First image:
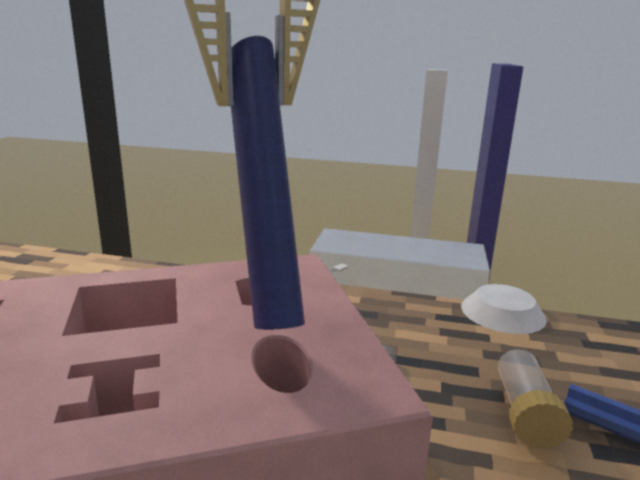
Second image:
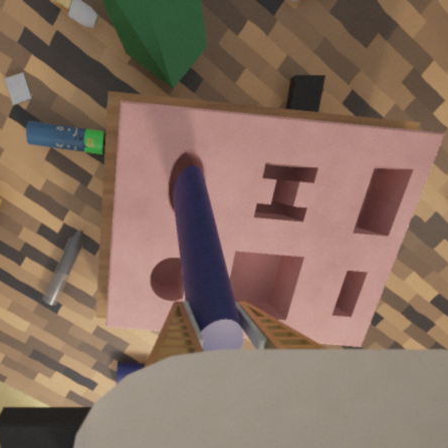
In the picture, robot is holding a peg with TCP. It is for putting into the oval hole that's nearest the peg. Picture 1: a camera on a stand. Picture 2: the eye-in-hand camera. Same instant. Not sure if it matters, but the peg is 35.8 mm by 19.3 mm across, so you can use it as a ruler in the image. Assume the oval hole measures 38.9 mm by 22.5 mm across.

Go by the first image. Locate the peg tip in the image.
(279, 325)
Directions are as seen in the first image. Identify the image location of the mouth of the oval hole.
(281, 361)
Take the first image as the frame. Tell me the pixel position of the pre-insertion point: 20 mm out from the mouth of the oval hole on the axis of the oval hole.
(281, 318)
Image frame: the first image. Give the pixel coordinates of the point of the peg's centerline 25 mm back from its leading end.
(272, 264)
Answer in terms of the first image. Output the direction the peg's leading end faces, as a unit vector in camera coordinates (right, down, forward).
[0.12, 0.99, -0.08]
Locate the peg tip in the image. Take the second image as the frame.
(189, 193)
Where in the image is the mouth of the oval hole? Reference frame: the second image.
(186, 184)
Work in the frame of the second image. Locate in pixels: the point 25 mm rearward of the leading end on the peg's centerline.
(193, 217)
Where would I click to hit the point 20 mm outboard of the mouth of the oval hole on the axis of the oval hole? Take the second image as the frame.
(191, 186)
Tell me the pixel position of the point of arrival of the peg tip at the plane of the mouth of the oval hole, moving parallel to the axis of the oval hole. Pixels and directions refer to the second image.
(185, 192)
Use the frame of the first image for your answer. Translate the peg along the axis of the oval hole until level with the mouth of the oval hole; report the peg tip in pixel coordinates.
(278, 354)
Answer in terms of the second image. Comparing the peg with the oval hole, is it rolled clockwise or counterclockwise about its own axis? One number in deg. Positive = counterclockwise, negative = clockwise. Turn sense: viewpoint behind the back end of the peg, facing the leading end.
5
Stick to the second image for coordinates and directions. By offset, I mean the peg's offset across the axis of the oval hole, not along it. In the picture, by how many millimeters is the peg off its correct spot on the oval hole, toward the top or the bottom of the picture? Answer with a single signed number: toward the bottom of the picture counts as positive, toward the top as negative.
+5 mm
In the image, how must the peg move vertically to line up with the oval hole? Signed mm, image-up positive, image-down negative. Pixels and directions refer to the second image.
+5 mm
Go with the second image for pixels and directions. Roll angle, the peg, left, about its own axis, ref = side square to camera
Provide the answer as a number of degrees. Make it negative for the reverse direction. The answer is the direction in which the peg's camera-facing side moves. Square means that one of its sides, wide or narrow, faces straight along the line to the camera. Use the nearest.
-16
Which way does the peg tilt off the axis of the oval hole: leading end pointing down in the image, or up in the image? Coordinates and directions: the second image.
Up
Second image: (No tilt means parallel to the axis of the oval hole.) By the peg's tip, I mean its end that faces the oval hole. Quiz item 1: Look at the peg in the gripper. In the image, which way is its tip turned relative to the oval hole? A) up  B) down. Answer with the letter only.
A
